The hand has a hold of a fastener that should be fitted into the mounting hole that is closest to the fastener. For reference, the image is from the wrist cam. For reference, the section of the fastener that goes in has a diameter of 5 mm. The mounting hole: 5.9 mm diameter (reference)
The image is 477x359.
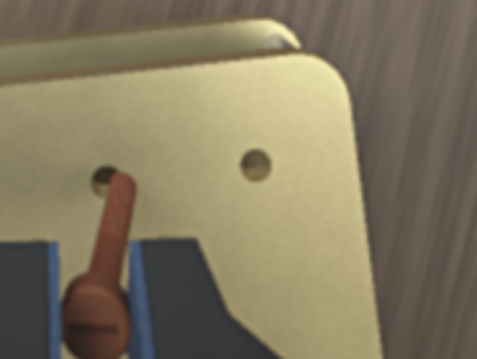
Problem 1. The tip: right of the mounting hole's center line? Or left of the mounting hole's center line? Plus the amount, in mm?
Right, 3 mm
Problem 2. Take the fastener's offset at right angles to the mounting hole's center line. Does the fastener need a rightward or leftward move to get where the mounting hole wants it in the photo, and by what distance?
Leftward, 3 mm
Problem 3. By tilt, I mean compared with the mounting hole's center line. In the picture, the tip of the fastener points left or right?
right
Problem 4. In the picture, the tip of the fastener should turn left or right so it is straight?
left
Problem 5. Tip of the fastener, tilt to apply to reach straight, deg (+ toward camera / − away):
3°
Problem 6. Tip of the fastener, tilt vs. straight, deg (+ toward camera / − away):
-3°
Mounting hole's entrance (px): (106, 182)
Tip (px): (123, 186)
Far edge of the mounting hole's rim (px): (110, 199)
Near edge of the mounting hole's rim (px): (103, 165)
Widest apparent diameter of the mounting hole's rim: 34 px
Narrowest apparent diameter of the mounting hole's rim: 32 px
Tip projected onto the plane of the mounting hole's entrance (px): (121, 177)
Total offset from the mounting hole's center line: 3 mm
